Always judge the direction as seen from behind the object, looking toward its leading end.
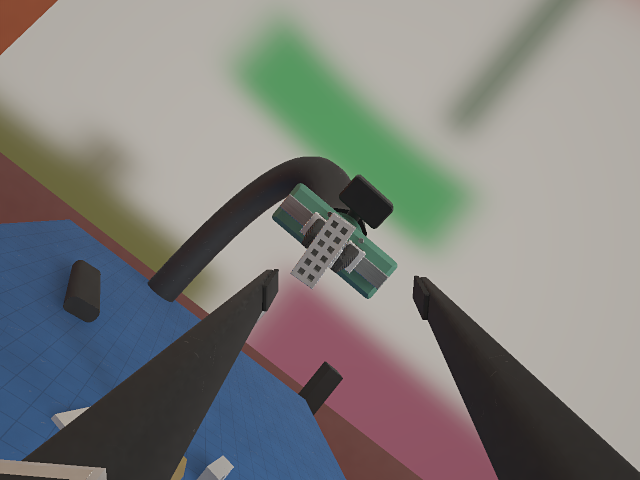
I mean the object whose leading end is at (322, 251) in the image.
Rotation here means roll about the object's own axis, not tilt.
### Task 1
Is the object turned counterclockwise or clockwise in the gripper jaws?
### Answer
Clockwise

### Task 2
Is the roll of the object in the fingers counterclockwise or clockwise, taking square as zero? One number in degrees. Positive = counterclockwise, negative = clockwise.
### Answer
-4.8
